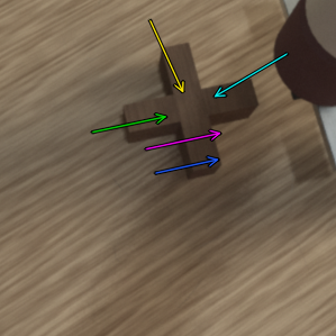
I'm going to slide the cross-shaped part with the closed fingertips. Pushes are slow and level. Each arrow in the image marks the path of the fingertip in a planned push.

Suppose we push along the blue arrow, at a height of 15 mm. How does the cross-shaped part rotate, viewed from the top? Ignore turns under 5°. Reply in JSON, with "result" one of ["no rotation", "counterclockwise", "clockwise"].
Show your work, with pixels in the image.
The push goes from (155, 173) to (217, 159).
In the image, it goes mostly right.
The center of mass is at (188, 111).
The push's line passes below the center of mass.
Pushing right, below the center of mass, turns it counterclockwise.
Answer: {"result": "counterclockwise"}
